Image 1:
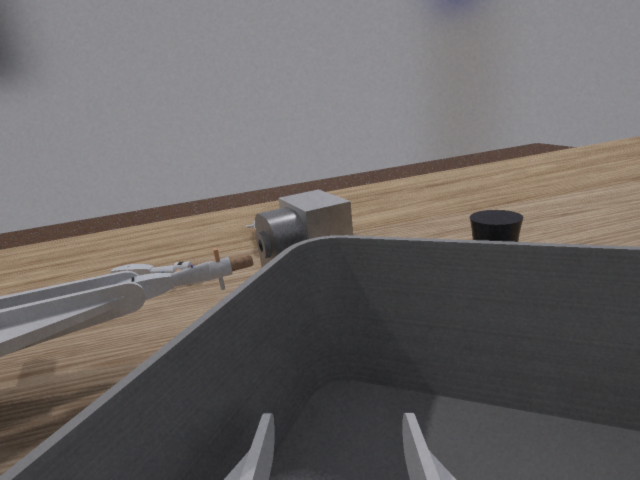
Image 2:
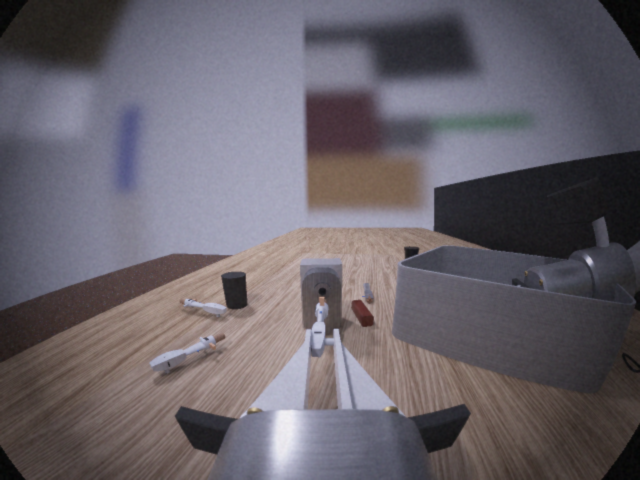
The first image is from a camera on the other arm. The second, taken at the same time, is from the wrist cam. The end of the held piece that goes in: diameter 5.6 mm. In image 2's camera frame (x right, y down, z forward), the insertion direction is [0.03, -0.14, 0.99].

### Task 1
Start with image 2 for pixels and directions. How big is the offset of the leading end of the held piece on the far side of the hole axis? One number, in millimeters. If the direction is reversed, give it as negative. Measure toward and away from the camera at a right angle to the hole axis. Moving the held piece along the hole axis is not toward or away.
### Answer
+6.2
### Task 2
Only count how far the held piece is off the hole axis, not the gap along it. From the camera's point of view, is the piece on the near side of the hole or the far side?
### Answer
The far side.
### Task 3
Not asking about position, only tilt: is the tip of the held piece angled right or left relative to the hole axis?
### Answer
Right
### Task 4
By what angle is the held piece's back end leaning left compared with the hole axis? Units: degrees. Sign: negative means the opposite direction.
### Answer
+3
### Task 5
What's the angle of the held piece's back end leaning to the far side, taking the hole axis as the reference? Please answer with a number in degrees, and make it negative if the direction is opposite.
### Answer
+1
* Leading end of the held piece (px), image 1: (252, 260)
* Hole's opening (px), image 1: (260, 245)
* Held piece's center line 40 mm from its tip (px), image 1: (167, 281)
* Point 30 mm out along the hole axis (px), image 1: (199, 260)
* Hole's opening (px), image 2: (322, 291)
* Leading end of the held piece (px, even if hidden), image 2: (323, 301)
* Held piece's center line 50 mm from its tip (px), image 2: (318, 336)
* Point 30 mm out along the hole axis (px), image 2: (322, 307)
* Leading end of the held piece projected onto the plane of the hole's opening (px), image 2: (323, 298)
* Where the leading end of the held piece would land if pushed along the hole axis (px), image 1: (262, 257)
